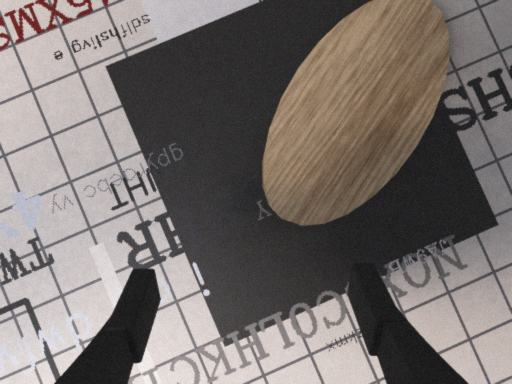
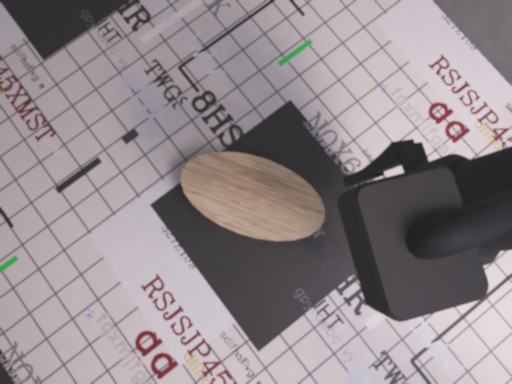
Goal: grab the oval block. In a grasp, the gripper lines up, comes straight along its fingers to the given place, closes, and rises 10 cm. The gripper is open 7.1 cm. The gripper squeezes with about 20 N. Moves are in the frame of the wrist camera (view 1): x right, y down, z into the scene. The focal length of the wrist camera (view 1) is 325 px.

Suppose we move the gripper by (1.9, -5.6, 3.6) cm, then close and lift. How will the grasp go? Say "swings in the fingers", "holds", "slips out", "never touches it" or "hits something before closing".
never touches it

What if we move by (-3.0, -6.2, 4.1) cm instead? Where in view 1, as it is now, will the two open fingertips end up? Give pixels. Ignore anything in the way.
(122, 135) and (265, 132)

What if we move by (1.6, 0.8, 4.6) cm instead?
(217, 273) and (355, 269)
